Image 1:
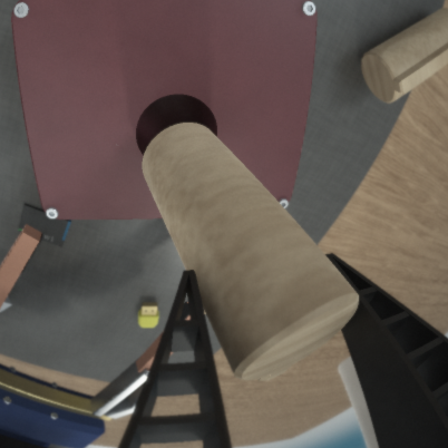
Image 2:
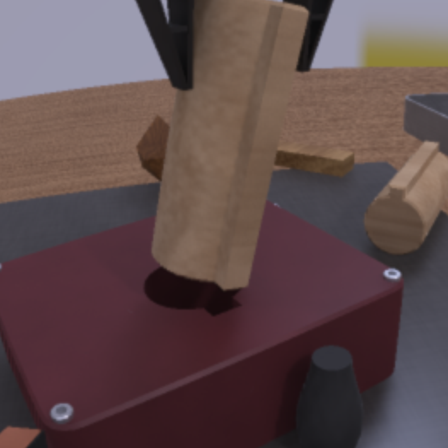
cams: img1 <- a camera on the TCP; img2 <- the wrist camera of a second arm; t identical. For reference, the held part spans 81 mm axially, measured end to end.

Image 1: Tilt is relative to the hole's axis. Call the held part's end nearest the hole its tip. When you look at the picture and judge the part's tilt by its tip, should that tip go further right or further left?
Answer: The tip should go further right.
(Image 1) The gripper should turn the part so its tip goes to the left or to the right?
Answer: So the tip goes to the right.
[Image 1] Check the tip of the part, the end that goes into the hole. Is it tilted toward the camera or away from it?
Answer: Toward the camera
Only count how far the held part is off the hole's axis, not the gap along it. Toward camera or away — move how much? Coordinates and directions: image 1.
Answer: 6 mm toward the camera.
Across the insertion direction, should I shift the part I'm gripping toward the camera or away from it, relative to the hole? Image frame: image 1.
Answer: I should shift it toward the camera.
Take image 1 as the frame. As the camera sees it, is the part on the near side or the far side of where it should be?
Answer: the far side
